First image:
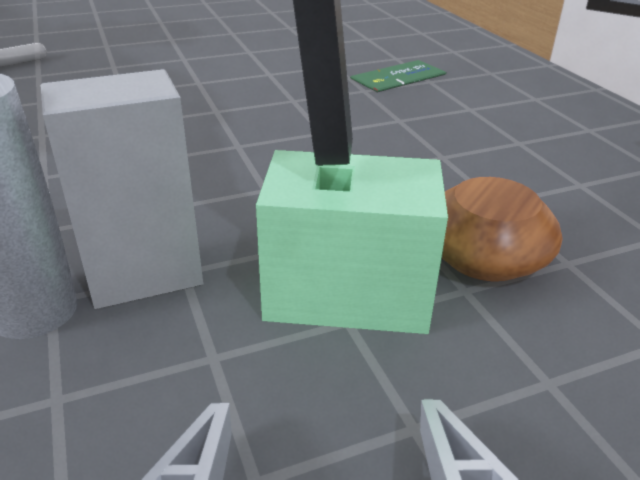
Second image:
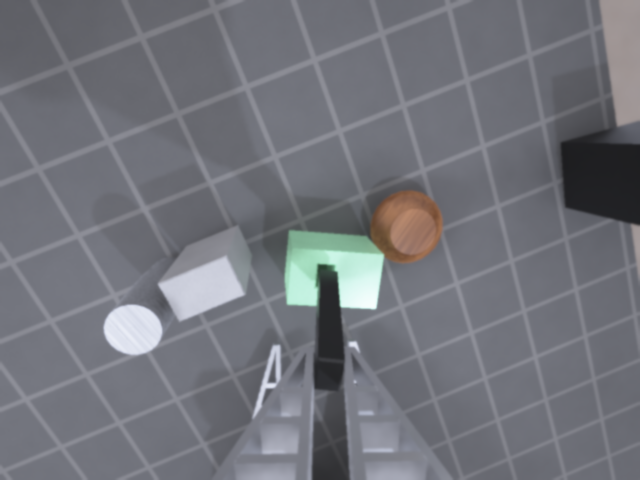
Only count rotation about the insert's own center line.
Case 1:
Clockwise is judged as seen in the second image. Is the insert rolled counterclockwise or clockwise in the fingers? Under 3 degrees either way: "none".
clockwise

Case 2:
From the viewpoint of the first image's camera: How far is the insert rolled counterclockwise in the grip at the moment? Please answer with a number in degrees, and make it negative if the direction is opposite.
-8.1

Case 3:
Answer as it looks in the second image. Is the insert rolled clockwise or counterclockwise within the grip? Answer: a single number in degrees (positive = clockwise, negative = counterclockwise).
+8.1

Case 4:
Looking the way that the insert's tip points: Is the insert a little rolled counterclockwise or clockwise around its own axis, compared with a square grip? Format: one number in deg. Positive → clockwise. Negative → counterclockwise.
+8.1

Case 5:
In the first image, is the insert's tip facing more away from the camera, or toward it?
away
